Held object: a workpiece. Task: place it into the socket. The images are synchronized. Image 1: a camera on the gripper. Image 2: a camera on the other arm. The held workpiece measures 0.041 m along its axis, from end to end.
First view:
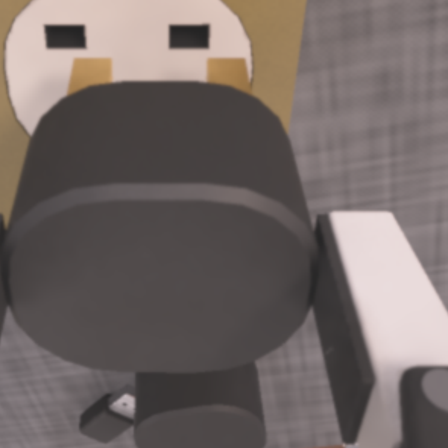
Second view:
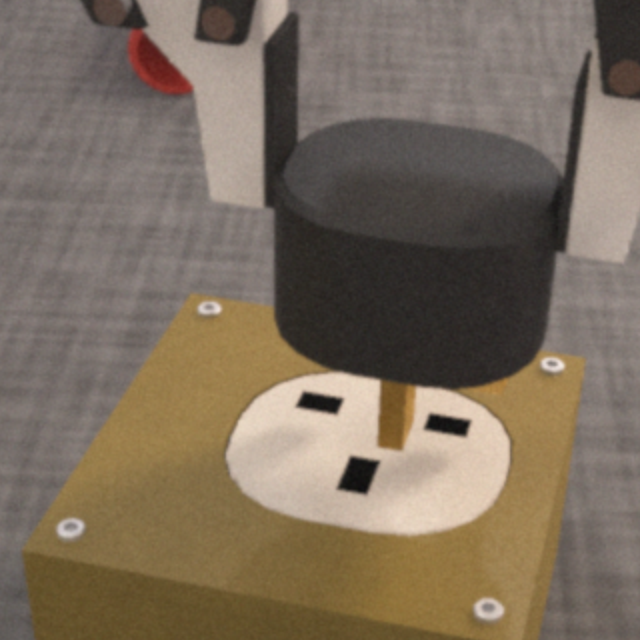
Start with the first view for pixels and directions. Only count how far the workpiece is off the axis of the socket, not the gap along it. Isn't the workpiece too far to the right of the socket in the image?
Yes
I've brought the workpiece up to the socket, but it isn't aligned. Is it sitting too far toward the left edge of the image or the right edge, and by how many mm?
The right edge, 5.7 mm
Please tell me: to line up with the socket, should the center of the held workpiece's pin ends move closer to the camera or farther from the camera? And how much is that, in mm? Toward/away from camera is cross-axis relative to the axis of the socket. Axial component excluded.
0.4 mm closer
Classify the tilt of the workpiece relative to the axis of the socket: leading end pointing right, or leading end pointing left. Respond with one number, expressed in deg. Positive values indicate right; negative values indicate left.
0
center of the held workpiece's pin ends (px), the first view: (159, 113)
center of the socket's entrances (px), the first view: (128, 82)
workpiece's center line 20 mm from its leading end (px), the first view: (159, 187)
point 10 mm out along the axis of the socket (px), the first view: (126, 112)
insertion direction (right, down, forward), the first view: [0.01, -0.60, 0.80]
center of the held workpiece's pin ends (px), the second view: (406, 408)
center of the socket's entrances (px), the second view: (369, 447)
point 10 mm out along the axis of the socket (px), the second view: (372, 397)
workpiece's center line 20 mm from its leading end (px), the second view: (413, 300)
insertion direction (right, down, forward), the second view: [-0.04, 0.79, 0.61]
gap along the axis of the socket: 9.4 mm
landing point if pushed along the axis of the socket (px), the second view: (403, 455)
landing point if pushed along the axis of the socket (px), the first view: (159, 85)
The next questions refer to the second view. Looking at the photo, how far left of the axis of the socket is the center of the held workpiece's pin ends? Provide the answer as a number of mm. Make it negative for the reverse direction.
-5.5
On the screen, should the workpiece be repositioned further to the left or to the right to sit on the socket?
It should be repositioned further to the left.
